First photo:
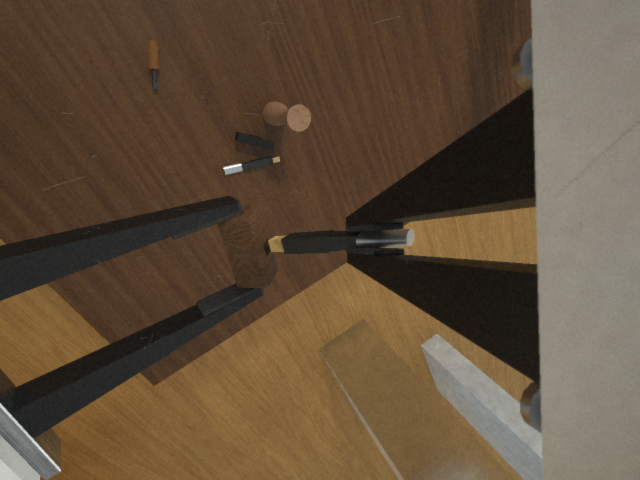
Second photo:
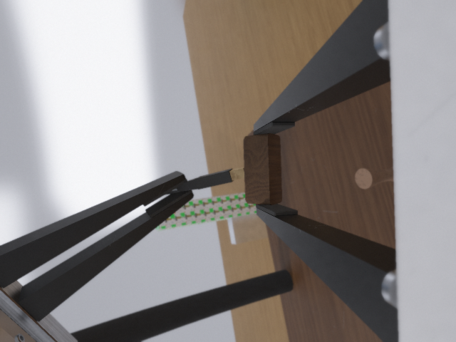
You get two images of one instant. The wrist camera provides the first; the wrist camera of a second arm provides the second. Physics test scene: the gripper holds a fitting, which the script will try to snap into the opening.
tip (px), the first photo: (273, 244)
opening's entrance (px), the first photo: (267, 247)
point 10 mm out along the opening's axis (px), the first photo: (288, 247)
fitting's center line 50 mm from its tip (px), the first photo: (375, 239)
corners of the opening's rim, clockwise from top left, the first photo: (267, 238), (270, 250), (266, 257), (263, 245)
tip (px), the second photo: (245, 171)
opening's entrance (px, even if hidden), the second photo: (249, 168)
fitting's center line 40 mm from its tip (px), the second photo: (186, 185)
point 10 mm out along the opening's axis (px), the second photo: (235, 169)
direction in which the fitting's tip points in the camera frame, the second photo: [0.92, -0.22, -0.32]
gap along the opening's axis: 3.1 mm
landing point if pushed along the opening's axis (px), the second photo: (250, 171)
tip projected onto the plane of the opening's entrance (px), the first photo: (266, 244)
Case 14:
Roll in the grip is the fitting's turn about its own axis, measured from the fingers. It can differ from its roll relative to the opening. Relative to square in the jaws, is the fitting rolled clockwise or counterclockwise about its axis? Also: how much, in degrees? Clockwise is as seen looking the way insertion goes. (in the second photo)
Can't tell exactly from this view: somewhere between 13° counterclockwise and 44° counterclockwise. A closer look or another angle would help.
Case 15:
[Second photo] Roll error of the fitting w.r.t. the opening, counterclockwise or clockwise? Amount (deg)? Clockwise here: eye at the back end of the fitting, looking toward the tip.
Hard to tell from this view: probably between 18° clockwise and 13° counterclockwise. A closer look or another angle would help.
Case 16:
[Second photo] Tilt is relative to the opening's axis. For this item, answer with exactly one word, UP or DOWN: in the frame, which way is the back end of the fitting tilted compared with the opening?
DOWN
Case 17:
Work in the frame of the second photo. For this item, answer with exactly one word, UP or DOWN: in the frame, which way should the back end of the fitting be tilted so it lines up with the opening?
UP
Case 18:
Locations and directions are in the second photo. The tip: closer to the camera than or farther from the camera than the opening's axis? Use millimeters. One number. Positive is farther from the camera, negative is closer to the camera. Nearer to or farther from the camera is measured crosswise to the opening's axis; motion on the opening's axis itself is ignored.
0.3
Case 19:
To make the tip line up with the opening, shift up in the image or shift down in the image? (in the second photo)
up
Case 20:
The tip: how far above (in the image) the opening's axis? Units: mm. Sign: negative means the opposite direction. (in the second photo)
-1.8
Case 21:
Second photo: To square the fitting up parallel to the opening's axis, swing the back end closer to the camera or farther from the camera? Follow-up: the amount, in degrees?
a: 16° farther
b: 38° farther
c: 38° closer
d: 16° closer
a
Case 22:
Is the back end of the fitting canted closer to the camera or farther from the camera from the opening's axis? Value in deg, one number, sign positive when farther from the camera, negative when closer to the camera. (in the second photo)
-16
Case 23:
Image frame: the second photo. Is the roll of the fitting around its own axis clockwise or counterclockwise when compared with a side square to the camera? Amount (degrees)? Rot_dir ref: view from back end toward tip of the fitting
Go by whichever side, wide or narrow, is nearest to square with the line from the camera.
Hard to tell from this view: probably between 42° clockwise and 5° counterclockwise. A closer look or another angle would help.
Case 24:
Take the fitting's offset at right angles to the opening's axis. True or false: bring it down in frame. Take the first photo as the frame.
True
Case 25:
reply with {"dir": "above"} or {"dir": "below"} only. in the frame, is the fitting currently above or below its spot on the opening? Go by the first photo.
{"dir": "above"}
